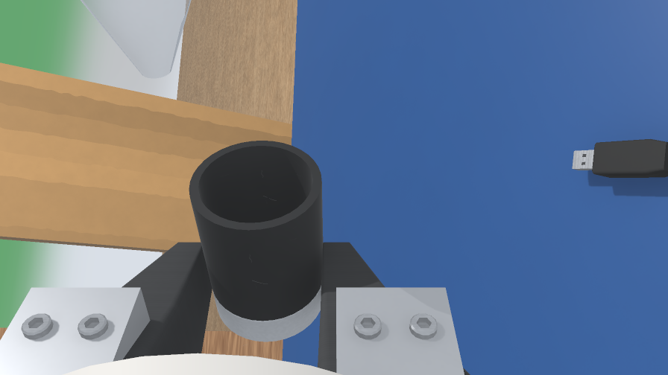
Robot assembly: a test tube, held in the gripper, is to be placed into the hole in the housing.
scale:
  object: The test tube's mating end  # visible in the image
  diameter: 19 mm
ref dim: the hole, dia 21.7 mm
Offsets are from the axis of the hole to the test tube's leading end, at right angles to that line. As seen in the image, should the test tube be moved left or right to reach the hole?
Right
